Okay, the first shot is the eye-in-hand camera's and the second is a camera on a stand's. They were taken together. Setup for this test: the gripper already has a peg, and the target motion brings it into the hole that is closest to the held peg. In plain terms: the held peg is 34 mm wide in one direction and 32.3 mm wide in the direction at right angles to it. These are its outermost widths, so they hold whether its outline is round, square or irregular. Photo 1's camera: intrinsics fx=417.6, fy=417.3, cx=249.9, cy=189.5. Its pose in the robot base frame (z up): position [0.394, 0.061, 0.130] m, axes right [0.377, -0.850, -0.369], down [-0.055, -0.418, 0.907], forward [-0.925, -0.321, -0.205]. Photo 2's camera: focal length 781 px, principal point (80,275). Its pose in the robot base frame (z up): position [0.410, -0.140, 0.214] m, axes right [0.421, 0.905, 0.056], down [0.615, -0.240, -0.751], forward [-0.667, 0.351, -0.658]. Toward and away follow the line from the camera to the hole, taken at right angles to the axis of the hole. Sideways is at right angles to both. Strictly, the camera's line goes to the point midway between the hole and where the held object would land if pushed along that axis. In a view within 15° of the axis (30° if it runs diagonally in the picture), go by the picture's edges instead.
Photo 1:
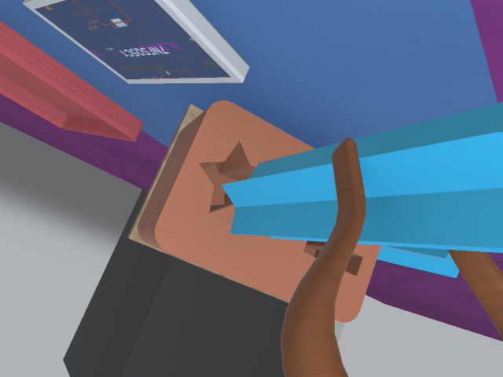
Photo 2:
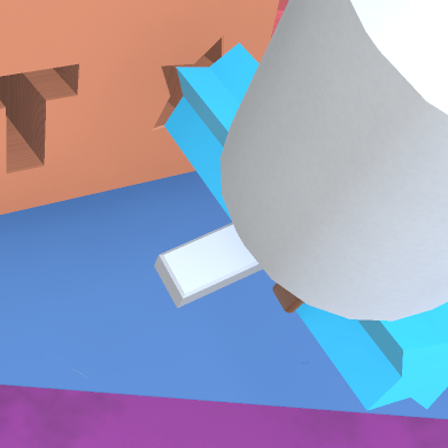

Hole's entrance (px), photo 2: (198,91)

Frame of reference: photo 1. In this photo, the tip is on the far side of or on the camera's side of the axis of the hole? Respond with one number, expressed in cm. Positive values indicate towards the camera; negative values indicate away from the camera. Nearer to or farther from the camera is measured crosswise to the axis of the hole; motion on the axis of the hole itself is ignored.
-0.10
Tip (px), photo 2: (211,93)

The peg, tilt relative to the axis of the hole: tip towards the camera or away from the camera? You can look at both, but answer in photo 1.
Towards

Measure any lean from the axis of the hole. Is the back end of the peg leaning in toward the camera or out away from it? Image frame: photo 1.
away
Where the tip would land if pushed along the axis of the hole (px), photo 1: (241,203)
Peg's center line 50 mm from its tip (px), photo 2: (289,188)
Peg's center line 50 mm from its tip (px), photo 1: (329,196)
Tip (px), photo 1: (255,202)
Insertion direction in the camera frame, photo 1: [-0.38, 0.06, 0.92]
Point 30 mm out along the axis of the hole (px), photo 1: (262,175)
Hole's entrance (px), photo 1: (236,181)
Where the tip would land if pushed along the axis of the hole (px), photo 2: (185,70)
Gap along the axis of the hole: 1.61 cm
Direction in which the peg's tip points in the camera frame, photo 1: [-0.48, 0.07, 0.87]
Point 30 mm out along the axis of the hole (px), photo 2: (247,135)

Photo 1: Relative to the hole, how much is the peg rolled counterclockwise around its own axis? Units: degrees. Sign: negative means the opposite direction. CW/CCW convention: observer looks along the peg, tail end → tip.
-1.4
